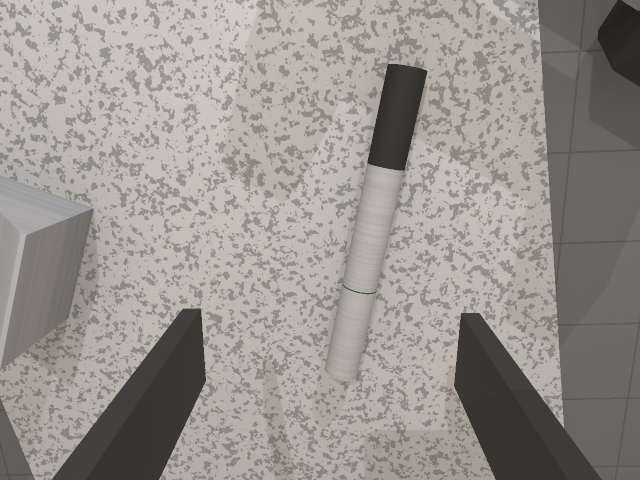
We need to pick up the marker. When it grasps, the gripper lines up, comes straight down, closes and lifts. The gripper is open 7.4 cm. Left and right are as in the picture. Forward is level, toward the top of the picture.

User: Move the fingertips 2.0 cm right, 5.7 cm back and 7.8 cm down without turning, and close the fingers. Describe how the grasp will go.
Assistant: It's held firmly, and lifts cleanly.
